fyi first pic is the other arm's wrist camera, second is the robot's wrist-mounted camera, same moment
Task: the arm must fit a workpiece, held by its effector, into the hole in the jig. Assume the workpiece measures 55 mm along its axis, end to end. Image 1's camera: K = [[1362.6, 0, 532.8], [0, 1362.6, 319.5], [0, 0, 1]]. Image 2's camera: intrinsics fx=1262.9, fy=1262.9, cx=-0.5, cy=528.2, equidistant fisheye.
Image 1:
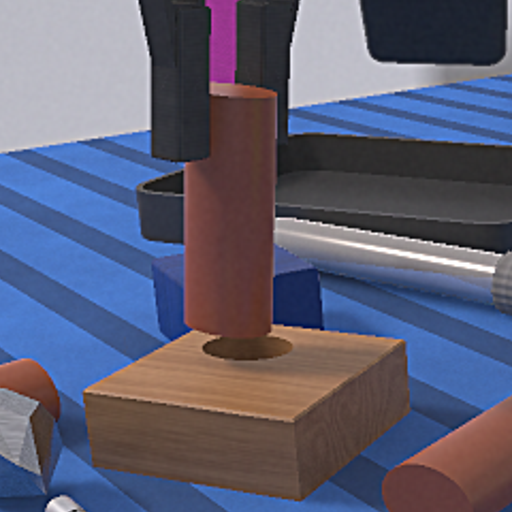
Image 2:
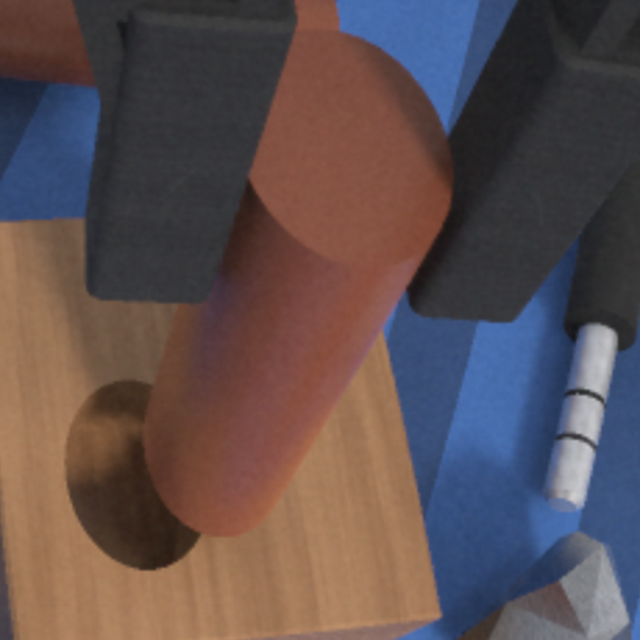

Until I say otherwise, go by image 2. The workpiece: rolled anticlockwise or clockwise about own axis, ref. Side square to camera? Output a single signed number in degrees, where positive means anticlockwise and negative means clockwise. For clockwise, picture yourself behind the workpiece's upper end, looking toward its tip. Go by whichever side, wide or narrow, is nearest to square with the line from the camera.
24
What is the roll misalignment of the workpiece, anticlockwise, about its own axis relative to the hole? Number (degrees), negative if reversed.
-8
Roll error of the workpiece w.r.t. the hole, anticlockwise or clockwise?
Clockwise
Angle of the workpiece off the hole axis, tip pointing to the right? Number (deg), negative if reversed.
4
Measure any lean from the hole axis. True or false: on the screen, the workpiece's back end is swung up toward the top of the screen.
True
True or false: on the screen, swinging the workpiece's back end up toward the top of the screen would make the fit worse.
True
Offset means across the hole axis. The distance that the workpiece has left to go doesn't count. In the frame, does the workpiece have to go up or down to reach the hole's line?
It has to go down in the frame.
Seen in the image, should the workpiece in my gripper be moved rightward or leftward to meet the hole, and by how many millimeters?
Leftward, 7 mm
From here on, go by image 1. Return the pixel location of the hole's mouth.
[247, 347]
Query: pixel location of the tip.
[228, 324]
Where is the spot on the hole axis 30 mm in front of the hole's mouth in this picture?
[235, 227]
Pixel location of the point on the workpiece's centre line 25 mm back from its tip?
[229, 221]
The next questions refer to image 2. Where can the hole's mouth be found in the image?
[139, 472]
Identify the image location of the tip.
[217, 442]
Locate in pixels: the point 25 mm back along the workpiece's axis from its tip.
[264, 333]
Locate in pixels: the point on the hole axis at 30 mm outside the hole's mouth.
[201, 375]
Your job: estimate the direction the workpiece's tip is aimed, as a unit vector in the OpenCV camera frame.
[-0.02, 0.35, 0.94]
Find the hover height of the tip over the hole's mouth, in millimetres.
8
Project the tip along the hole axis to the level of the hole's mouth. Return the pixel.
[199, 465]
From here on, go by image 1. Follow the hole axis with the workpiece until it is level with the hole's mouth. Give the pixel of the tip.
[231, 357]
